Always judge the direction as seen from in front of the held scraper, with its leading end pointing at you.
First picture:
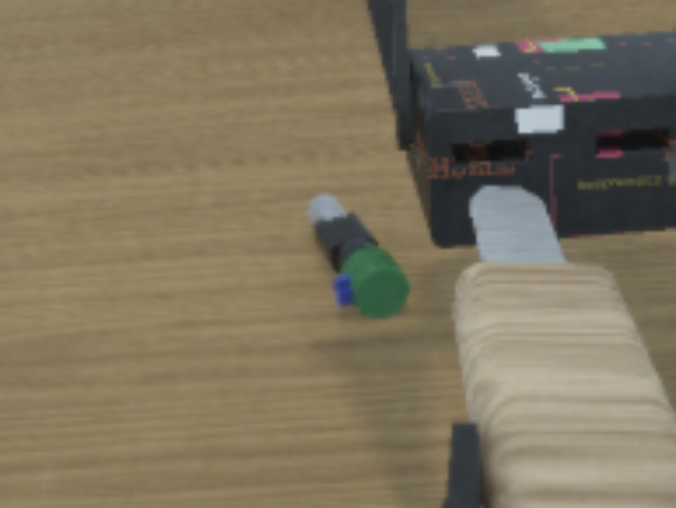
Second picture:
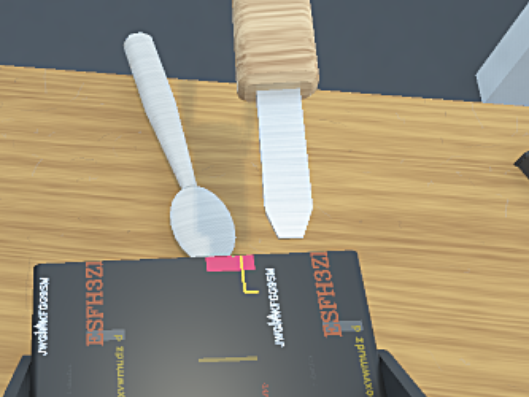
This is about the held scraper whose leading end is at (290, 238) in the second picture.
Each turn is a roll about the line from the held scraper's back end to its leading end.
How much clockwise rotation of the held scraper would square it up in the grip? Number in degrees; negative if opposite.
5
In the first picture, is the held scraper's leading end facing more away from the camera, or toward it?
Away
